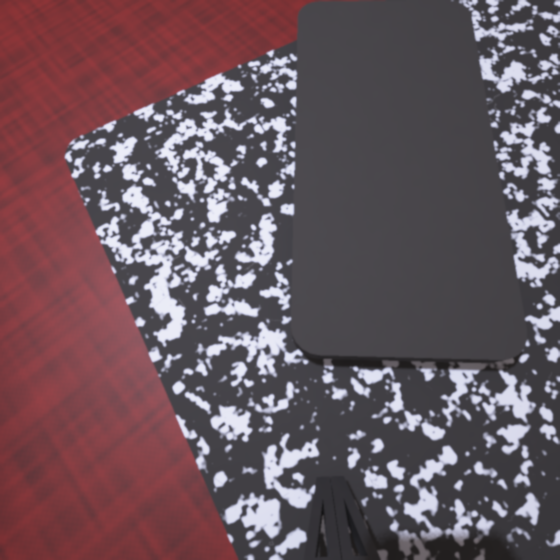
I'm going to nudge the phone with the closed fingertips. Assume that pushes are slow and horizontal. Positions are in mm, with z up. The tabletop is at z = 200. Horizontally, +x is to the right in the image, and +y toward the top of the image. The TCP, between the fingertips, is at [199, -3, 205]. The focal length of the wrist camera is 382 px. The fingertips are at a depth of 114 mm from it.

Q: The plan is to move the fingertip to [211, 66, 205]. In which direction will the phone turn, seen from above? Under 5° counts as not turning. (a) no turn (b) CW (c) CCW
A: a

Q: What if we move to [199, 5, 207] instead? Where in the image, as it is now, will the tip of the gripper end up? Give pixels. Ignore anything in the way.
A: [329, 456]

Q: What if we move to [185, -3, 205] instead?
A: [284, 483]
